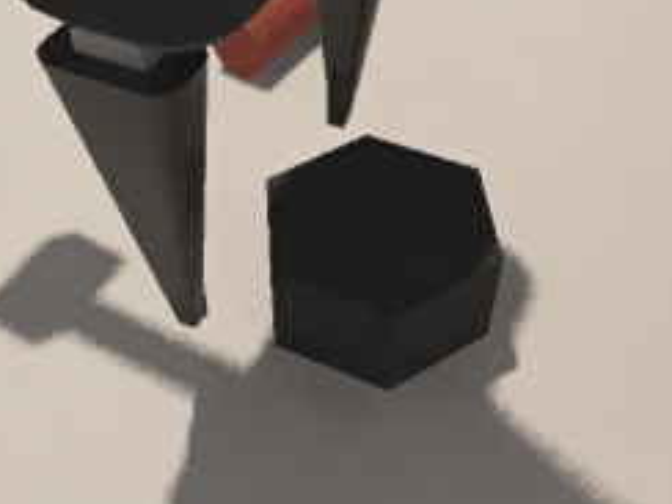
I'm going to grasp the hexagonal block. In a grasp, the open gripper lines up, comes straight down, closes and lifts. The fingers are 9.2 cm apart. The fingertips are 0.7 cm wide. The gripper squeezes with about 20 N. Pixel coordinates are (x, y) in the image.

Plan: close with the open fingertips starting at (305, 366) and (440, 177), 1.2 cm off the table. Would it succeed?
Yes.
